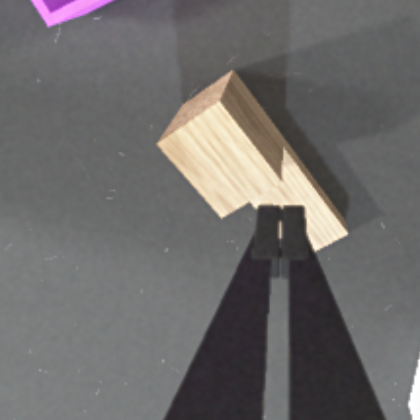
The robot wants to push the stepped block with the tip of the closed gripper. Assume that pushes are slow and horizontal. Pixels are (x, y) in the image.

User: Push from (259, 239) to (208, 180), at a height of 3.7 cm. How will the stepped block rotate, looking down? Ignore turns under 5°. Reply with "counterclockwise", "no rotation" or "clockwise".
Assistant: clockwise
